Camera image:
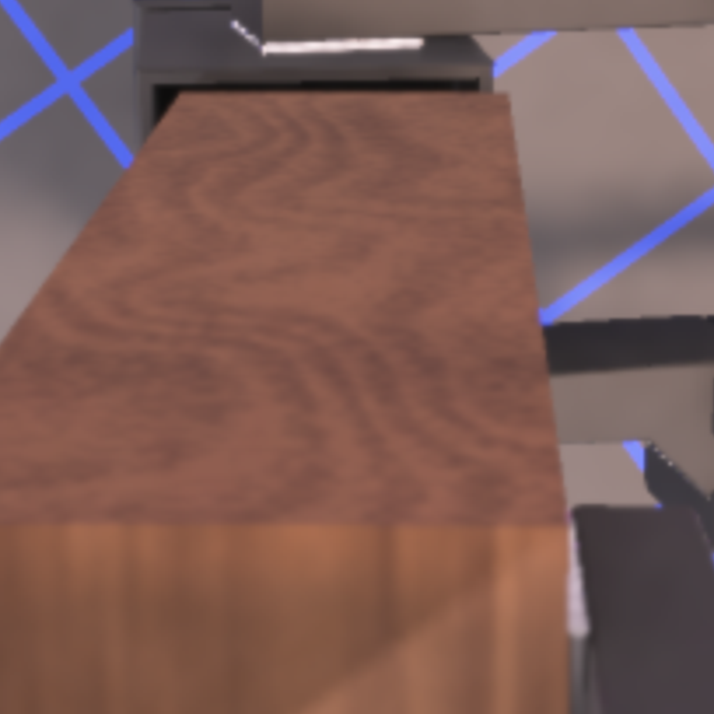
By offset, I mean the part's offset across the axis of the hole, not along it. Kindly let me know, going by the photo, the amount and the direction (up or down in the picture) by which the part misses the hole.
Down, 0.9 mm
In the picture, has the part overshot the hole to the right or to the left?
It has overshot to the right.
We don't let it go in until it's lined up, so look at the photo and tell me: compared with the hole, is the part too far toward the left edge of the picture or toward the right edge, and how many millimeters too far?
Toward the right edge, 2.8 mm
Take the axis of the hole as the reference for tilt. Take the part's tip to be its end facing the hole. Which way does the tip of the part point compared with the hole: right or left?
Right
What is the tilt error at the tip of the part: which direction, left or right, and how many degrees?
Right, 7°
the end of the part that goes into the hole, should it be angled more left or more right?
left
